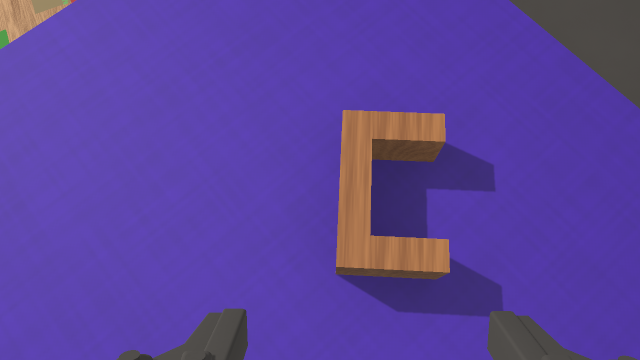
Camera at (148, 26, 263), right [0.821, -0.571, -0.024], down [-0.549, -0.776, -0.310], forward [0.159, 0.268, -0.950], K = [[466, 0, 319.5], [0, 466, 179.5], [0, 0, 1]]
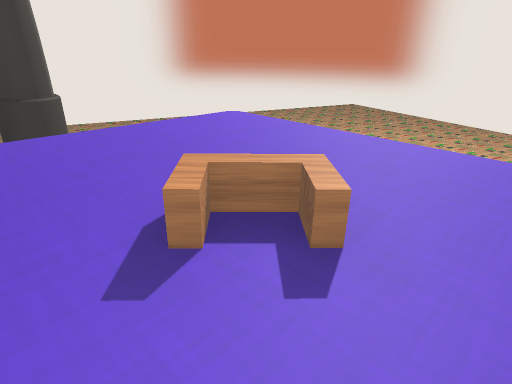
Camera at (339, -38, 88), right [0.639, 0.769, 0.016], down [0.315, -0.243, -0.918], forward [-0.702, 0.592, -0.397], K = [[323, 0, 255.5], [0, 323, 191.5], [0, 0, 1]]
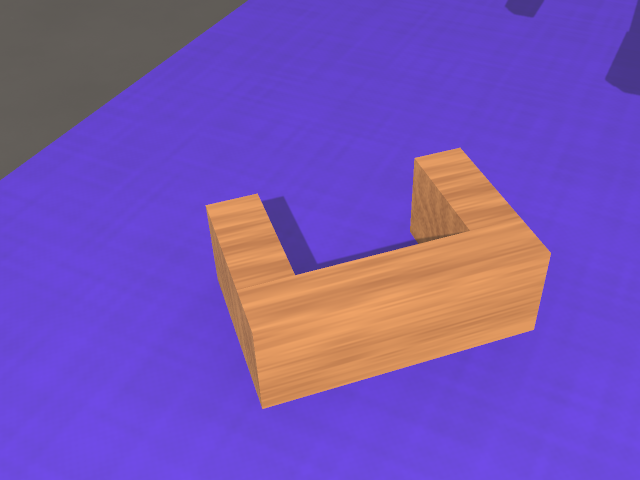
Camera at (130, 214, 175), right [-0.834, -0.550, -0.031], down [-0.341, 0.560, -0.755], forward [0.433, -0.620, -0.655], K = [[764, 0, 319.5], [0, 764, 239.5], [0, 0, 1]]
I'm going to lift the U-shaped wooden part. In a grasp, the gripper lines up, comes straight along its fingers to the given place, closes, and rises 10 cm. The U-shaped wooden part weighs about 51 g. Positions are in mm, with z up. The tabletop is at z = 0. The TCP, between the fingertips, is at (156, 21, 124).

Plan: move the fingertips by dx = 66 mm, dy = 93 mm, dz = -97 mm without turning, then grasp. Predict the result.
A finger hits the U-shaped wooden part on the way in.
